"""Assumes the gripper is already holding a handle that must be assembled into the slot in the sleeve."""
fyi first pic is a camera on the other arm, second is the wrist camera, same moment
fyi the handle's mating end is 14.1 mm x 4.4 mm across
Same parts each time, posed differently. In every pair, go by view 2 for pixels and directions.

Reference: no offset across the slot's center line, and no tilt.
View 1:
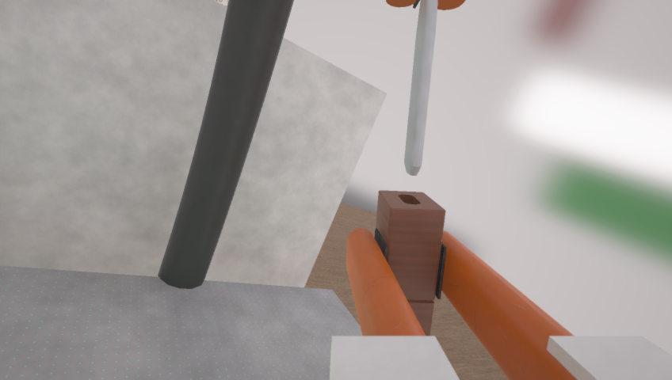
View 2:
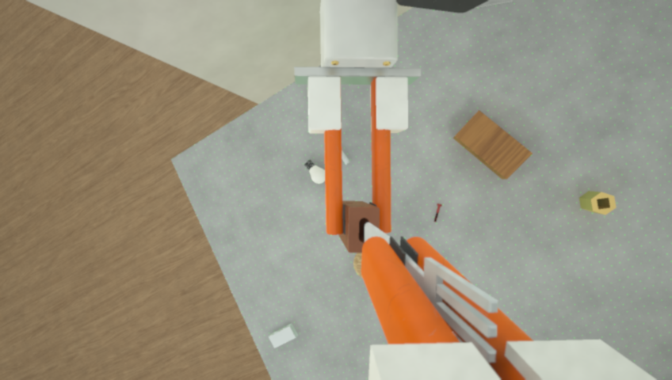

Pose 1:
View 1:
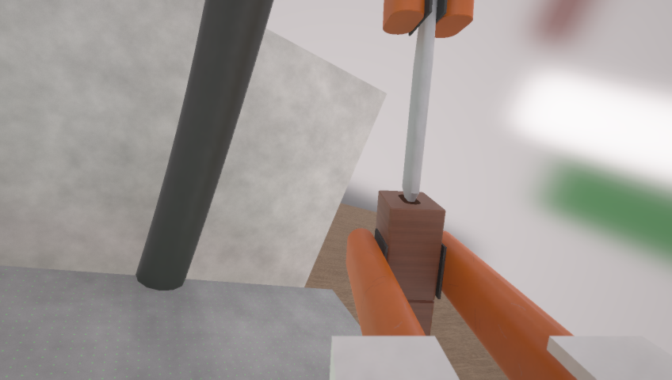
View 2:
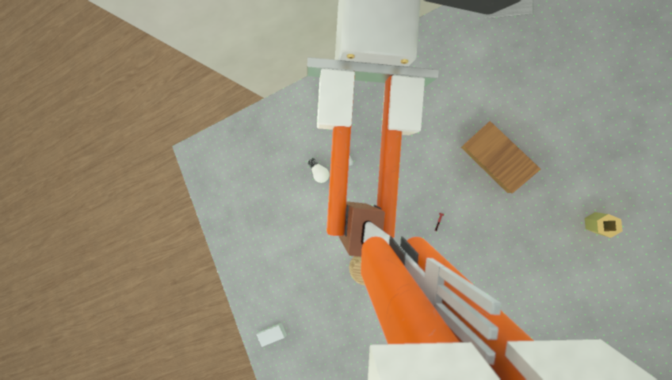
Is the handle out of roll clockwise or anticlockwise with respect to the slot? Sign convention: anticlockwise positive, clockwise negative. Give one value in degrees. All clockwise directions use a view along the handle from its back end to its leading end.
0.0

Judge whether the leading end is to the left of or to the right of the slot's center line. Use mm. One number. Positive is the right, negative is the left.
0

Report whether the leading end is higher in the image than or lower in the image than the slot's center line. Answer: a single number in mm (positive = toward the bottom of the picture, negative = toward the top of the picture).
-1

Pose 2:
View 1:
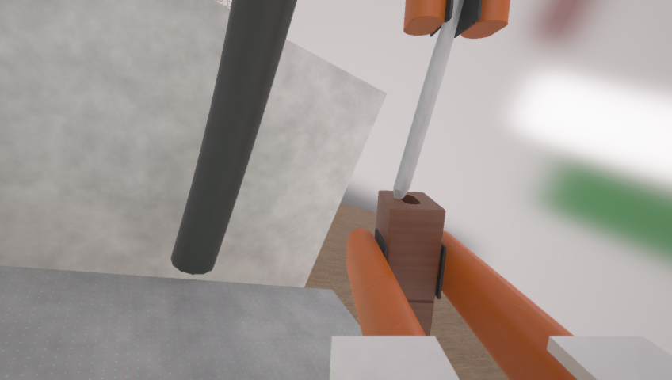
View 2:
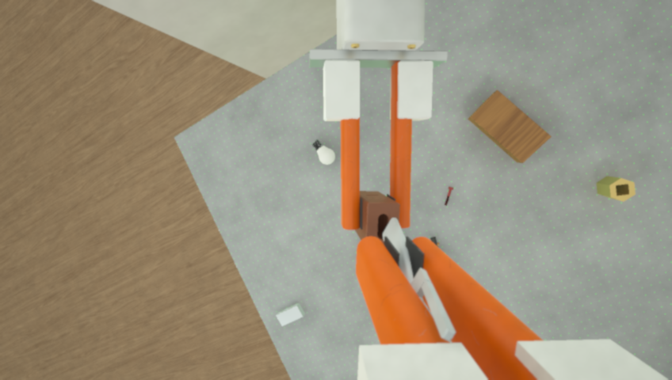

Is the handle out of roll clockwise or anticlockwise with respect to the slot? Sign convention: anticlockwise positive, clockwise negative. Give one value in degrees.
-26.2

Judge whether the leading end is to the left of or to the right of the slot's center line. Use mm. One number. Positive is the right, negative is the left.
4

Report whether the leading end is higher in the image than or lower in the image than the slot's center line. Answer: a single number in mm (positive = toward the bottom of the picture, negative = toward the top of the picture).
0

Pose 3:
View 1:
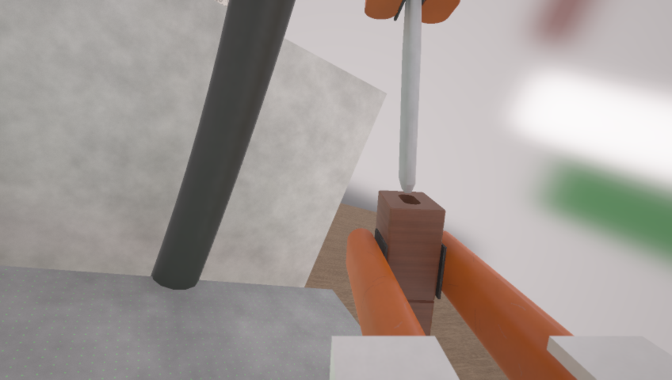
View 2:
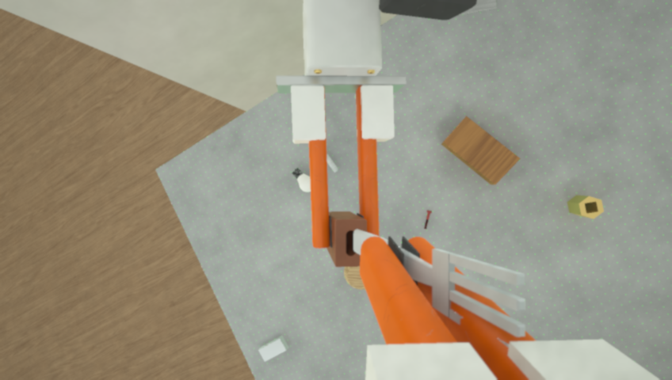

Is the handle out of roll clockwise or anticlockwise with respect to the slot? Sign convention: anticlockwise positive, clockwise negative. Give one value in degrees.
-0.9

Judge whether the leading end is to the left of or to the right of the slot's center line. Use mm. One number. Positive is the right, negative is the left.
2

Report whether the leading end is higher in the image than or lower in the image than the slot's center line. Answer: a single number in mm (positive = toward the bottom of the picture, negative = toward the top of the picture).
-3

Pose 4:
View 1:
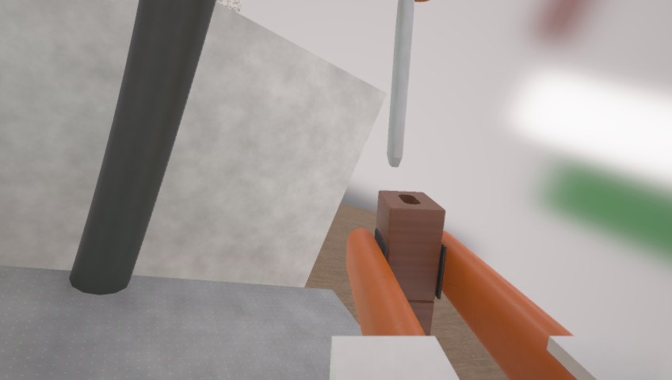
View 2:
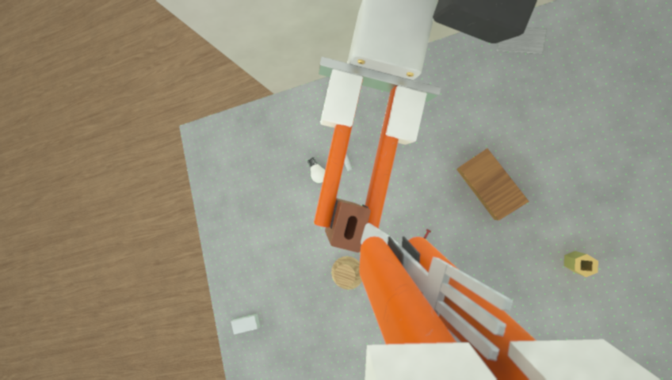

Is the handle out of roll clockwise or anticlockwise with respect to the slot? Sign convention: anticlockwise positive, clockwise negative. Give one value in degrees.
-0.8

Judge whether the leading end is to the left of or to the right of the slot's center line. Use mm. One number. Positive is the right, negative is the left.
7

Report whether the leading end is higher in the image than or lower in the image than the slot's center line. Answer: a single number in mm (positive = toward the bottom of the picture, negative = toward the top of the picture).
2
